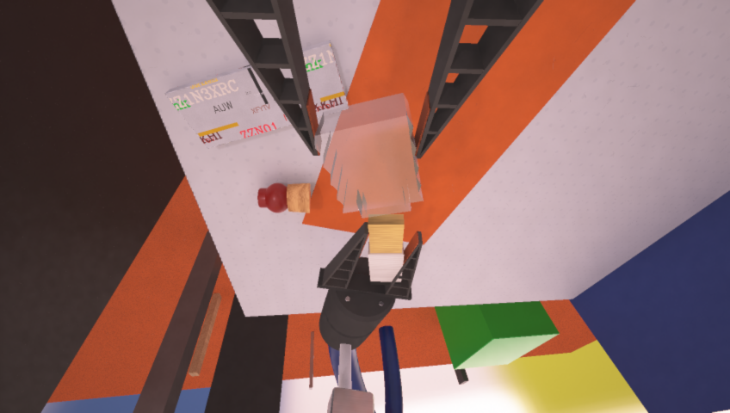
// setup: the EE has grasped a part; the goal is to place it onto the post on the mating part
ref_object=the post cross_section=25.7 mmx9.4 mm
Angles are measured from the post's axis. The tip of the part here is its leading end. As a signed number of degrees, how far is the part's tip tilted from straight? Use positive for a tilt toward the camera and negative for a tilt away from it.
+5.3°
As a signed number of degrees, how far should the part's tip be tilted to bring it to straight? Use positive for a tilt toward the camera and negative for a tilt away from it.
-5.3°
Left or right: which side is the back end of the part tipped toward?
Left
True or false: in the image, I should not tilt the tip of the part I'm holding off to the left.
False
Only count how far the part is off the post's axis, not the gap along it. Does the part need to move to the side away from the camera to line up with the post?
No
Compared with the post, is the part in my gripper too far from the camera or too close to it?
It's too far from the camera.
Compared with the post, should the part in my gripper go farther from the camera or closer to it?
It should go closer to the camera.
